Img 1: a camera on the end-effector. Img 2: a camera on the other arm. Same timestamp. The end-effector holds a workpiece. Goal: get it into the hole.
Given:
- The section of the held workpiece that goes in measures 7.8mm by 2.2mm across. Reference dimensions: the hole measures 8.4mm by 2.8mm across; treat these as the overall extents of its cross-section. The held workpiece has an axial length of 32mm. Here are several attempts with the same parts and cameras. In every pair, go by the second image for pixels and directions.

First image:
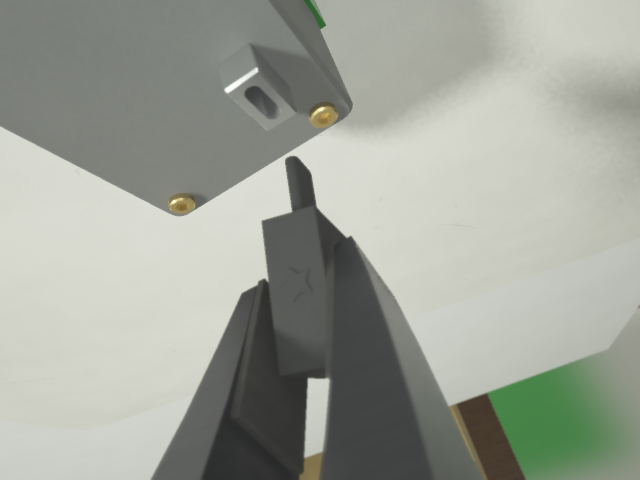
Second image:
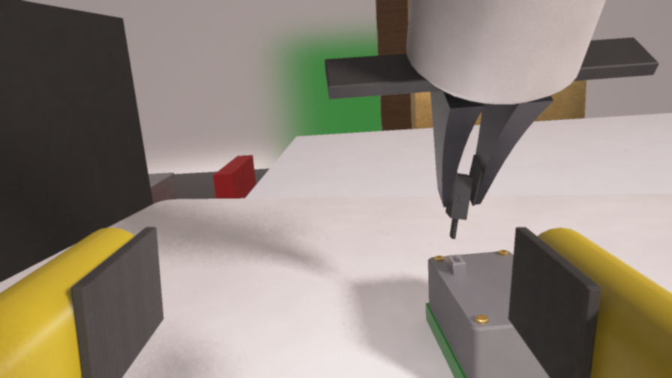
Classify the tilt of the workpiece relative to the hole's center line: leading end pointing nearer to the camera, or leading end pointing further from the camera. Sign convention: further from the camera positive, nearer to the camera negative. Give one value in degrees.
-8
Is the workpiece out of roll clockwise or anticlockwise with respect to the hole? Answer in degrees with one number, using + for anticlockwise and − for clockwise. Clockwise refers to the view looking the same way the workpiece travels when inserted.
-7
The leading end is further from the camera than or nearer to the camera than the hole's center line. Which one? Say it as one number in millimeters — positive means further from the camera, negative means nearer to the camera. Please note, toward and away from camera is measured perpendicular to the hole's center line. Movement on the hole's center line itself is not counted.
6.6
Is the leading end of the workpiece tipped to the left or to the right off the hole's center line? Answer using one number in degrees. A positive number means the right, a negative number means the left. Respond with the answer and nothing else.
-9
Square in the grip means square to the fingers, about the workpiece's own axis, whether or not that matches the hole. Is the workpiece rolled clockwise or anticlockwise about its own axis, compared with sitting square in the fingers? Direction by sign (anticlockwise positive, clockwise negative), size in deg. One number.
-7
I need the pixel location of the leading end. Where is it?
[452, 237]
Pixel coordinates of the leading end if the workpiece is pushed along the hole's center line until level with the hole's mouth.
[452, 253]
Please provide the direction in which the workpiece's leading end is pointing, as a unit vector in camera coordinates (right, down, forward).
[-0.11, 0.98, 0.14]

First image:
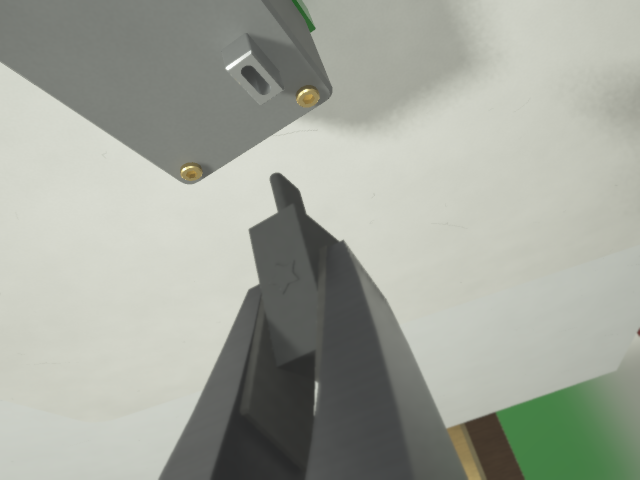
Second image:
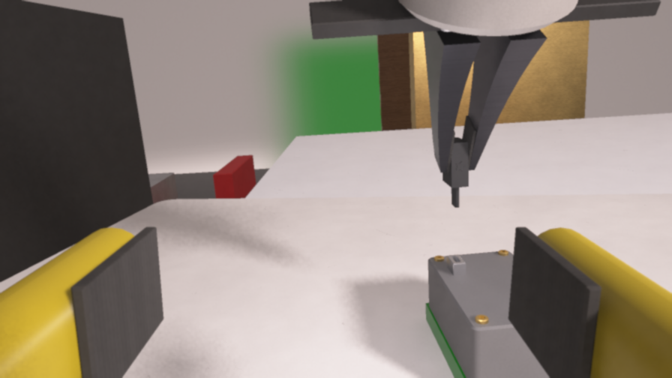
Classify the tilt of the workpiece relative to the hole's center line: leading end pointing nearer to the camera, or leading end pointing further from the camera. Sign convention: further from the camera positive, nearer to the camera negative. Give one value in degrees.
0
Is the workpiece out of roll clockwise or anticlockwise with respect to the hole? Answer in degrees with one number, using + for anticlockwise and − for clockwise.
0
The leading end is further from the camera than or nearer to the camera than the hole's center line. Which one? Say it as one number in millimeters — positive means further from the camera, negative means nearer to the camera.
0.0
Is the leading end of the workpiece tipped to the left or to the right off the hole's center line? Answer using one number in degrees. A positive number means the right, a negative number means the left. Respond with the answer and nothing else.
0
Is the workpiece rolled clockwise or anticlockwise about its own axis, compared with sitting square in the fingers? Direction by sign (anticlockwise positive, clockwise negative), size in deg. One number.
0
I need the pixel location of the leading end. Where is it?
[455, 205]
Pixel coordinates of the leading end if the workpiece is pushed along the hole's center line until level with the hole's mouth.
[456, 258]
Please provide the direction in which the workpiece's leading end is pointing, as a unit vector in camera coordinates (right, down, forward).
[0.07, 0.97, 0.24]
